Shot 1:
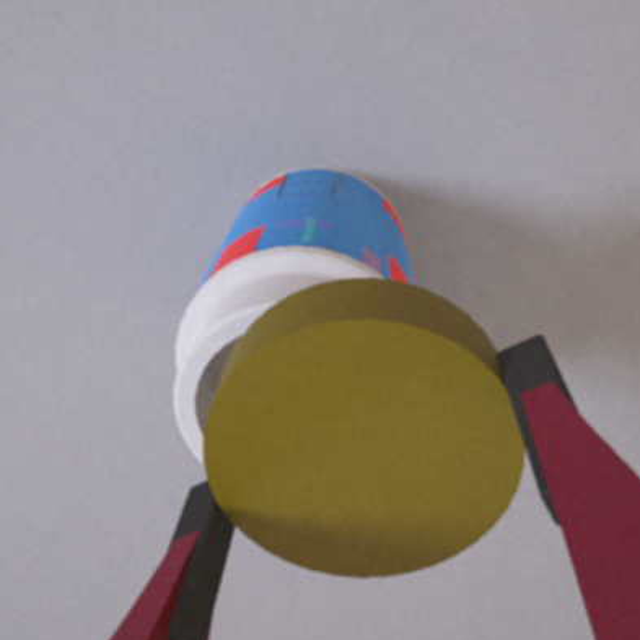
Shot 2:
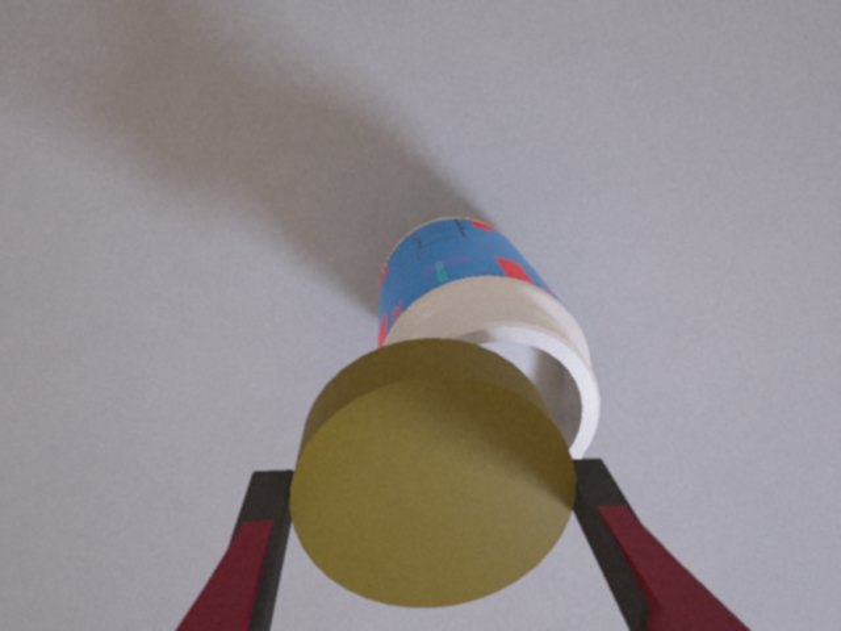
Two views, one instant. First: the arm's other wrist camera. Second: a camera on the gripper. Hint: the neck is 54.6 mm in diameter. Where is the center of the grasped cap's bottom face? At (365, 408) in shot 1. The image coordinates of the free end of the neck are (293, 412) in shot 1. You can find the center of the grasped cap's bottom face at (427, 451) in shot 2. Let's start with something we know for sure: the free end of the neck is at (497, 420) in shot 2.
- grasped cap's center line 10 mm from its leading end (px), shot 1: (364, 437)
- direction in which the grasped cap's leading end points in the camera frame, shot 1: [0.00, -0.47, 0.88]
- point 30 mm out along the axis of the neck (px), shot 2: (523, 499)
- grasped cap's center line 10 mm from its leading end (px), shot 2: (431, 478)
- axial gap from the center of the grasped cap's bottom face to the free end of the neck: 12.2 mm
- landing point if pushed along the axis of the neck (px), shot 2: (424, 422)
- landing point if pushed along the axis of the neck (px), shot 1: (365, 377)
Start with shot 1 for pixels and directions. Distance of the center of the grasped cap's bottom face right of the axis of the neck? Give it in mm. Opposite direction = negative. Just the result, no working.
15.4
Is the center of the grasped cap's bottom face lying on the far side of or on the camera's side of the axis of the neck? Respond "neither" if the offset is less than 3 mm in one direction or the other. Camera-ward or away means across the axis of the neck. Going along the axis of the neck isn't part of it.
camera's side
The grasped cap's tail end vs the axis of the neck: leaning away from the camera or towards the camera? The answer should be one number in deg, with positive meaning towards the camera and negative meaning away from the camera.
-0.5
